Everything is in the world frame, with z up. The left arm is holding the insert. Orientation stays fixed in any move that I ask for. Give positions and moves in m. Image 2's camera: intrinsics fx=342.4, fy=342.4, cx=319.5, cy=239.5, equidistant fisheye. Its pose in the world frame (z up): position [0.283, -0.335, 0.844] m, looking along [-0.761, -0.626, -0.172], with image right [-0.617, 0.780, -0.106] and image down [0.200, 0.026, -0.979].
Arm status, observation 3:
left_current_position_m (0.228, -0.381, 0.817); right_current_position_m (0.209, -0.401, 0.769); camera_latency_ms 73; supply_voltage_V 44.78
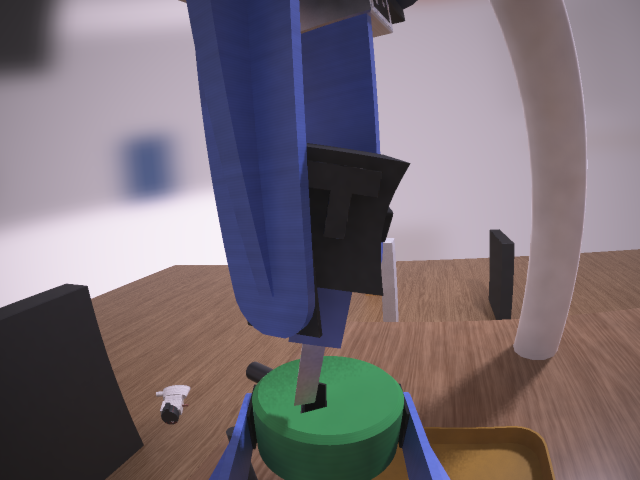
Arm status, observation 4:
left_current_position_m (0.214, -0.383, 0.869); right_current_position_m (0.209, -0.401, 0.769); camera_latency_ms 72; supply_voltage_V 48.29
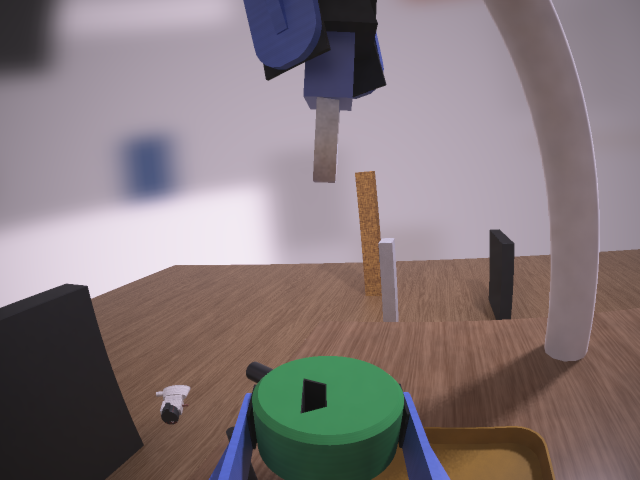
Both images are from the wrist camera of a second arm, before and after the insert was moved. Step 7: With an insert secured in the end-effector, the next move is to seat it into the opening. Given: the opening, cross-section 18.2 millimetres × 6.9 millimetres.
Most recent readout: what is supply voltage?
48.29 V

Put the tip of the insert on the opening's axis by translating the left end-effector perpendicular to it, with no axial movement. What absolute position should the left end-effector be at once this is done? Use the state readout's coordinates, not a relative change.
(0.213, -0.388, 0.869)

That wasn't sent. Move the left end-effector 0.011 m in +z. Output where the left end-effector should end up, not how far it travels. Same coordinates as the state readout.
(0.214, -0.383, 0.880)

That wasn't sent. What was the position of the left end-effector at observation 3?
(0.228, -0.381, 0.817)
